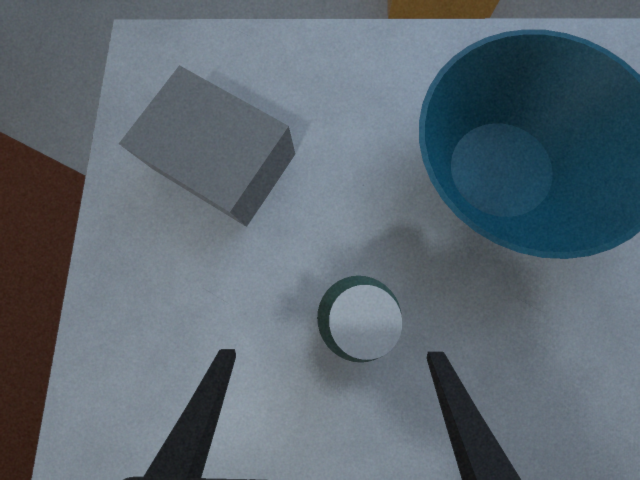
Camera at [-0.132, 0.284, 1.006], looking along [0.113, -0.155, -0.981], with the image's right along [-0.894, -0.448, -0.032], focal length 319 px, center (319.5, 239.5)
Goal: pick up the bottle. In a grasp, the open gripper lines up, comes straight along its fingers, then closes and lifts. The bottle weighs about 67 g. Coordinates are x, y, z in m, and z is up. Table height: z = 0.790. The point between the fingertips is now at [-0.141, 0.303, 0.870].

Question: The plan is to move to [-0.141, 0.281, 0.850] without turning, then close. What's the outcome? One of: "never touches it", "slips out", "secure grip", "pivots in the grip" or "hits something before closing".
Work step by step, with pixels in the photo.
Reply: Open fingertips: [268, 303] and [432, 304]
Their height above the table: 0.060 m
Way in: clear.
The fingers overlap it by 0.034 m from their tips.
Width at the pads: 0.038 m
Once gripped, the pads press on it about 5° from head-on.
Weight: about 67 g
Center of mass: [355, 315]
The pads can hold that.
Answer: secure grip

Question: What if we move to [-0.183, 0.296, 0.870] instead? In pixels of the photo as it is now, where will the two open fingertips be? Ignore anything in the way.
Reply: [333, 386] and [532, 388]

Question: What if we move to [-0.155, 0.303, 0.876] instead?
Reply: [262, 371] and [465, 374]

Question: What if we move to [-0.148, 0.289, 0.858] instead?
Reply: [270, 327] and [445, 329]
